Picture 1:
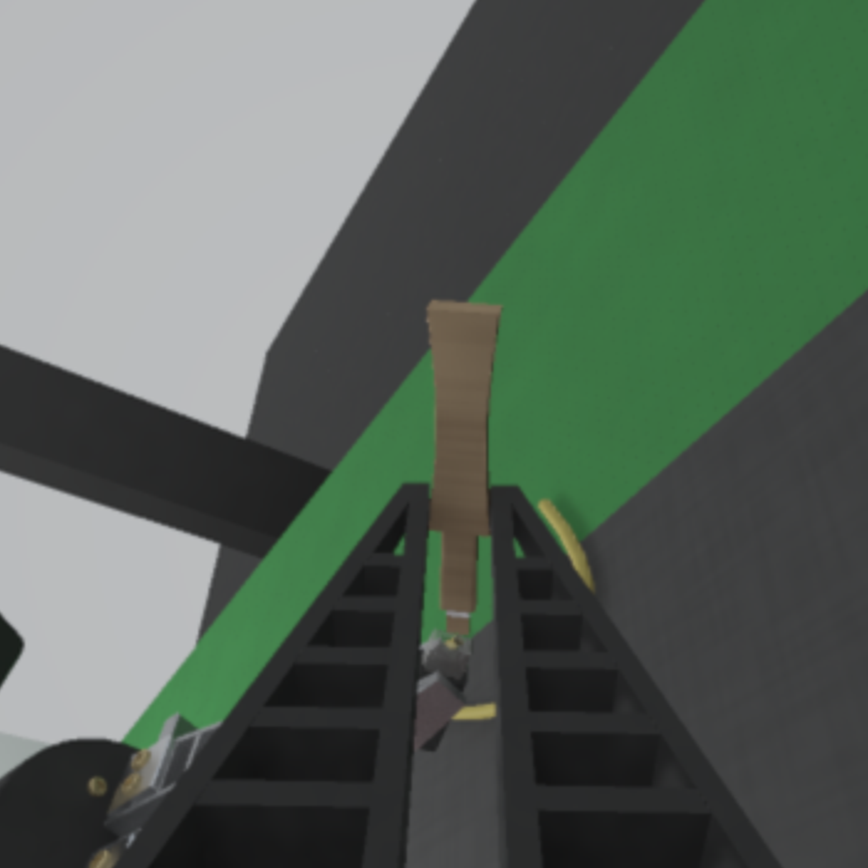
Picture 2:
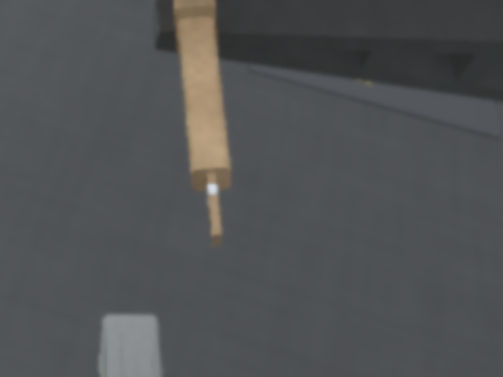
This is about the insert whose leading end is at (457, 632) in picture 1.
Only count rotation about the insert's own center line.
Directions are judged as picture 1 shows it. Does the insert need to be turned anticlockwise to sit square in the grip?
Yes
